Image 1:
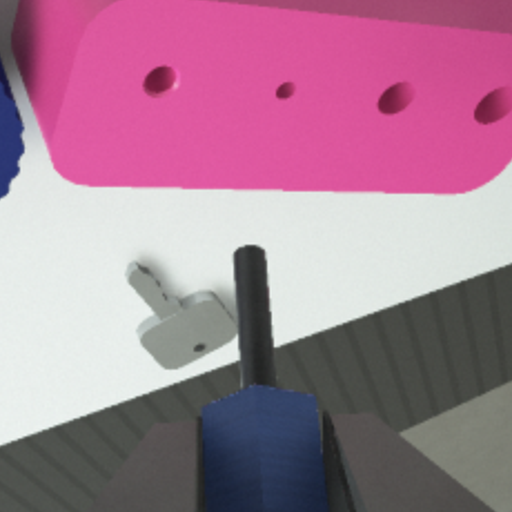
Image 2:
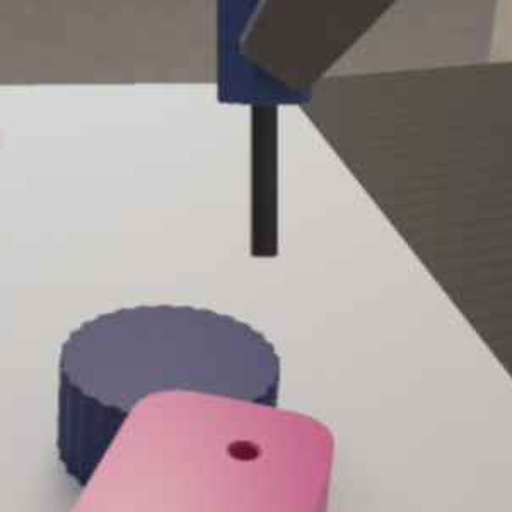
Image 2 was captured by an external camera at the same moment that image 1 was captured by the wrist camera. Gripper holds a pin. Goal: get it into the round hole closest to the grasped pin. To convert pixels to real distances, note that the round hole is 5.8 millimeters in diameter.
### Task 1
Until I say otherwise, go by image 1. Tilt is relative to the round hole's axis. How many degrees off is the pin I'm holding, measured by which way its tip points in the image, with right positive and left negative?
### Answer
17°
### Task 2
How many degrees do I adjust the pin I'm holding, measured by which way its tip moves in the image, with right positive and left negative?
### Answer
-17°
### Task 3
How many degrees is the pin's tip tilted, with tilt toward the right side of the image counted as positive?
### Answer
17°
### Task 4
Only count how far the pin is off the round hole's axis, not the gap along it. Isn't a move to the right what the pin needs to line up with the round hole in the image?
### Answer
No
